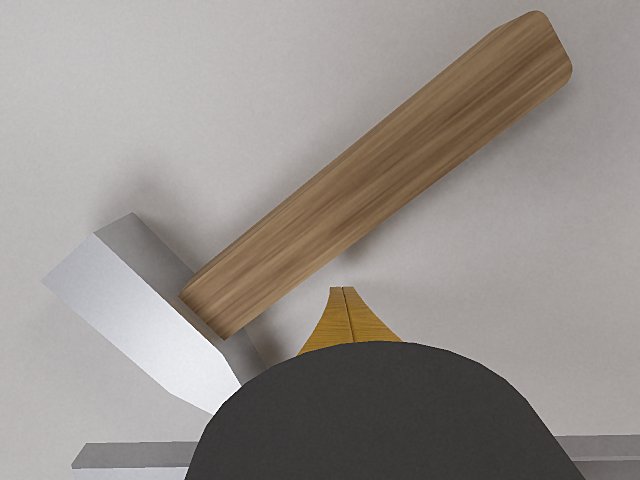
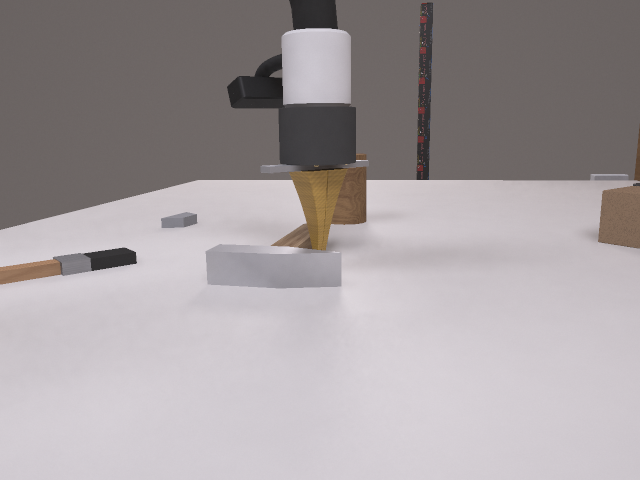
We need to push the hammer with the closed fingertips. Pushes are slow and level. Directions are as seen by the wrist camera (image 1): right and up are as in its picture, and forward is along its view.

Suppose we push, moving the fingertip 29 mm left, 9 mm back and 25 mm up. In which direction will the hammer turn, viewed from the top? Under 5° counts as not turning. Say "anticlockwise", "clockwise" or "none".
anticlockwise
